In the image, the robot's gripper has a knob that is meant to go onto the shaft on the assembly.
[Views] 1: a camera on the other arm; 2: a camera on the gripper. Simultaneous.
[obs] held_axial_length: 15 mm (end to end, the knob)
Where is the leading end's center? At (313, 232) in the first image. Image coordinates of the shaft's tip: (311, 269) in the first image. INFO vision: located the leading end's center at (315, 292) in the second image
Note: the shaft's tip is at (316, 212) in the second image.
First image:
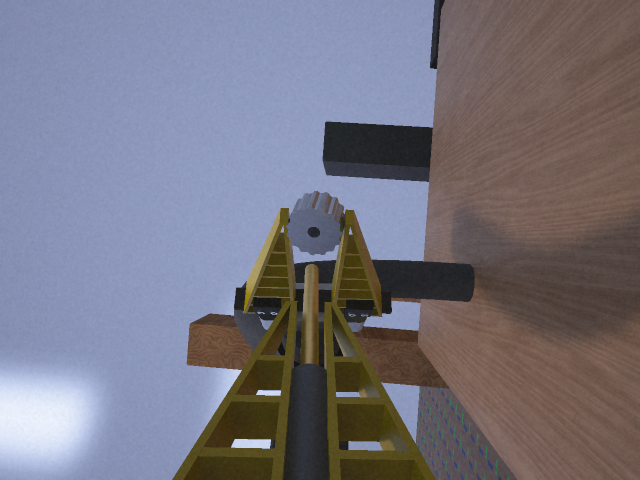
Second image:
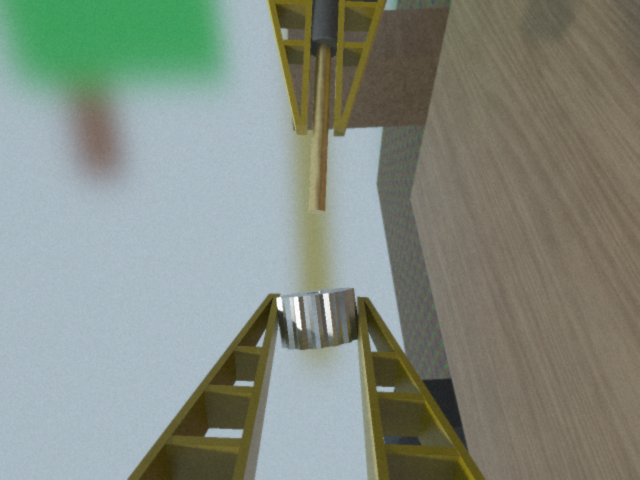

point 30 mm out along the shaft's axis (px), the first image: (312, 235)
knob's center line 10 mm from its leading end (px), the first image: (317, 220)
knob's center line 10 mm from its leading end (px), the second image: (318, 325)
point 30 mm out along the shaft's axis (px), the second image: (312, 311)
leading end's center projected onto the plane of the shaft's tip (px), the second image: (318, 215)
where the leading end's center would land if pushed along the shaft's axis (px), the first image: (313, 260)
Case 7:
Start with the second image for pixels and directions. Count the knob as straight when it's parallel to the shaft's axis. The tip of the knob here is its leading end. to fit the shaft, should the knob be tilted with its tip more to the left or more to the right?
right
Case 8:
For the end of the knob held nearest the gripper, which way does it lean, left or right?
right
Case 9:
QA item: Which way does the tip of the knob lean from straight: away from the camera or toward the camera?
The tip leans 7° toward the camera.
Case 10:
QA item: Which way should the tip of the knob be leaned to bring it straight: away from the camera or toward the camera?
The tip should be leaned 7° away from the camera.
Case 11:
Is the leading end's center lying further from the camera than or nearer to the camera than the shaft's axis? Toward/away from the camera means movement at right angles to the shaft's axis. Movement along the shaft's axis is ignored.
further
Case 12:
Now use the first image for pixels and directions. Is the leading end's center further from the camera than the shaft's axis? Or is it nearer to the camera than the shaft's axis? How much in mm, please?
4 mm nearer
